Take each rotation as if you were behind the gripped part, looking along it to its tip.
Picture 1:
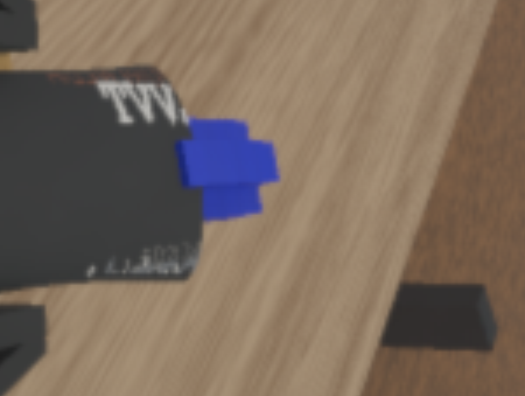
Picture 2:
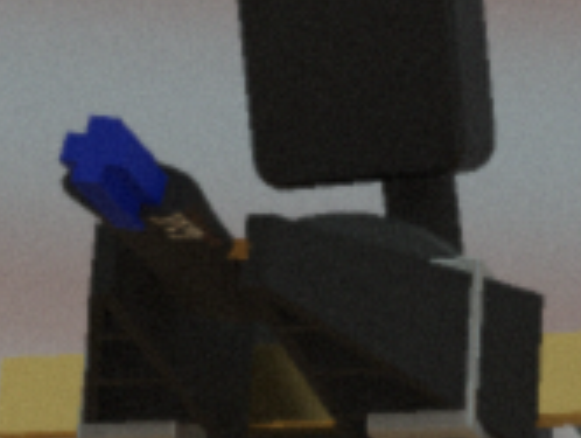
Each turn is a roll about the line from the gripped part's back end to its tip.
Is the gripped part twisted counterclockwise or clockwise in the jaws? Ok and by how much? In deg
counterclockwise, 10°
